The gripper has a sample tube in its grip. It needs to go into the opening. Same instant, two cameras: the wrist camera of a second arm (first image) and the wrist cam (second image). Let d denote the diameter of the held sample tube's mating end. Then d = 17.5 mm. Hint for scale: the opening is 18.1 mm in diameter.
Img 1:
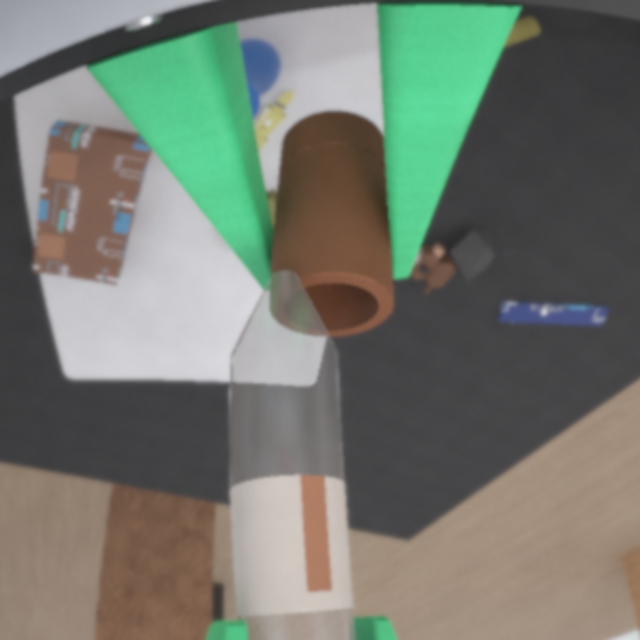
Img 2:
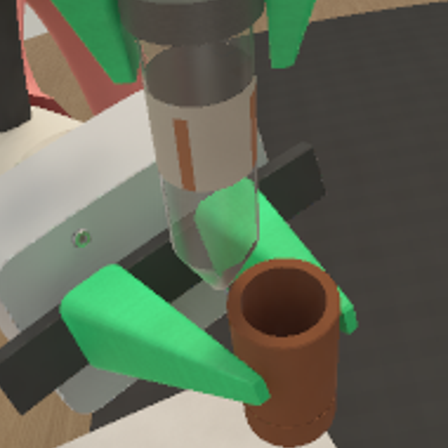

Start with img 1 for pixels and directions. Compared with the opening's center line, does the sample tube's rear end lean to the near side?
no

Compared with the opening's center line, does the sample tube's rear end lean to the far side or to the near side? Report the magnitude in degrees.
2 degrees to the far side

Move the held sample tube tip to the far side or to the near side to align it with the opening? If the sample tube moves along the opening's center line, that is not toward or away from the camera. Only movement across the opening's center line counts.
far side

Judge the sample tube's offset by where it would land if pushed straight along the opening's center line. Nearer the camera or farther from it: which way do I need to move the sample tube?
Farther from it.

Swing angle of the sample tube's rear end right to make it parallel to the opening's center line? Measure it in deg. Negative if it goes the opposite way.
-1

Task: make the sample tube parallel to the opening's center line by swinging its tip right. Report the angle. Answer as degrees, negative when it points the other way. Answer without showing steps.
1

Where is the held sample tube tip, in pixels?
(284, 276)

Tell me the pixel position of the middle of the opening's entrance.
(331, 308)

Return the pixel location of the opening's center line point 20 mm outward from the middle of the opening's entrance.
(332, 403)

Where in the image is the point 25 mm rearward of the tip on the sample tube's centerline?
(284, 410)

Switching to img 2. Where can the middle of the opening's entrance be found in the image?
(283, 300)

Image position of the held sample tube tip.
(220, 281)

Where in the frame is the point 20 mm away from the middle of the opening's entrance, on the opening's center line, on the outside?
(279, 238)

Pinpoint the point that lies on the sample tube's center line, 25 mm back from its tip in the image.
(211, 203)

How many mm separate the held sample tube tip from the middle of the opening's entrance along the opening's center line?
0.2 mm

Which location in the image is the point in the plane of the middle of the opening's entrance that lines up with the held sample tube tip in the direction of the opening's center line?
(220, 282)

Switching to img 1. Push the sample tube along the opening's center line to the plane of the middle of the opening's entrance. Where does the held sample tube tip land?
(284, 275)
